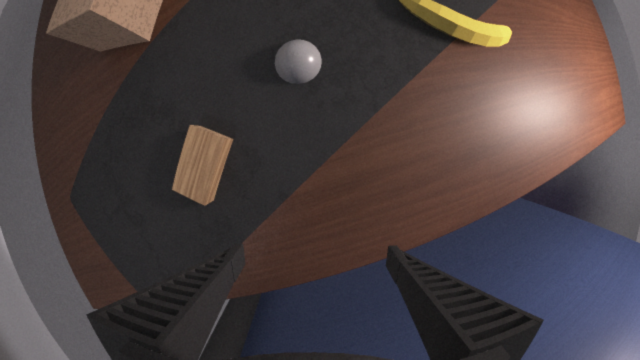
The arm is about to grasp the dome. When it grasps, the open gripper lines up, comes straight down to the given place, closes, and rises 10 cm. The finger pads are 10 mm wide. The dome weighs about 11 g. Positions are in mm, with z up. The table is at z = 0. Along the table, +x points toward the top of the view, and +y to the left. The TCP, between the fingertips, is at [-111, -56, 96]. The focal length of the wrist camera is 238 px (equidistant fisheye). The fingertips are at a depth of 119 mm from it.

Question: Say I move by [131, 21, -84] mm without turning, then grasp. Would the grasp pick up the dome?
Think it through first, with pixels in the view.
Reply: Open fingertips: [247, 60] and [336, 58]
Their height above the table: 13 mm
Way in: clear.
The fingers overlap it by 8 mm from their tips.
They meet a corner or a slope.
That's too steep for friction to hold.
Answer: No.

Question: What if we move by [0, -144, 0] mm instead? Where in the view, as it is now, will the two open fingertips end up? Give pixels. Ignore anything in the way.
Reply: [485, 242] and [549, 231]

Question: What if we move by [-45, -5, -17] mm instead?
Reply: [267, 300] and [380, 300]
